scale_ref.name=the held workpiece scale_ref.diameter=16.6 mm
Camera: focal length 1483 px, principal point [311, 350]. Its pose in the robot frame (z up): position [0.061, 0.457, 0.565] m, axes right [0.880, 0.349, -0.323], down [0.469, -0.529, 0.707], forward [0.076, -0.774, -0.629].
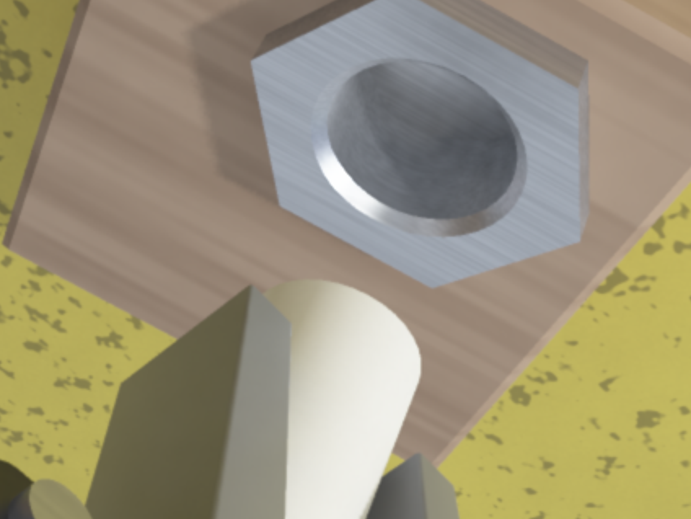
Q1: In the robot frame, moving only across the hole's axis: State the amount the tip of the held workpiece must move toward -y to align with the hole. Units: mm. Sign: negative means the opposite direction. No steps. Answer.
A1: -1.4
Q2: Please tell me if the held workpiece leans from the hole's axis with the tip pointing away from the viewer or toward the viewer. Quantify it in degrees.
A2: Away, 2°
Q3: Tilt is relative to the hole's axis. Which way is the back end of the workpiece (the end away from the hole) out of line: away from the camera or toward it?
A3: Toward it
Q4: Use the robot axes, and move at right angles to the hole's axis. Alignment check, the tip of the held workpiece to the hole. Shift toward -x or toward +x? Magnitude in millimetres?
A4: -x, 0.5 mm
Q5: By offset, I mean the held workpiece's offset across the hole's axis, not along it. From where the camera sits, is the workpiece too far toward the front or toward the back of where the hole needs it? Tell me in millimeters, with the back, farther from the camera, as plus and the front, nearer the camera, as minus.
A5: +1.4 mm
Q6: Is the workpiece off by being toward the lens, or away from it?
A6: Away from the lens, 1.4 mm.
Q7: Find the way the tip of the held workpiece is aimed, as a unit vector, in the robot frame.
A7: [0.01, -0.04, -1.00]
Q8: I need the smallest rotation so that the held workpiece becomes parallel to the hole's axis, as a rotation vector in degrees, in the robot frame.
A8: [2, 0, 0]
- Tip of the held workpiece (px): [333, 348]
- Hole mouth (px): [416, 152]
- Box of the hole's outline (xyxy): [322, 69, 513, 227]
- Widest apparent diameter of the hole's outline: 198 px
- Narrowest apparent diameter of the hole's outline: 148 px
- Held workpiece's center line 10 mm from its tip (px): [297, 427]
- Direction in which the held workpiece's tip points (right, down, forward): [0.32, -0.68, 0.66]
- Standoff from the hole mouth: 27.0 mm
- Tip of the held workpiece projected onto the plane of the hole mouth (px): [415, 162]
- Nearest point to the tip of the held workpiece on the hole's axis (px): [333, 338]
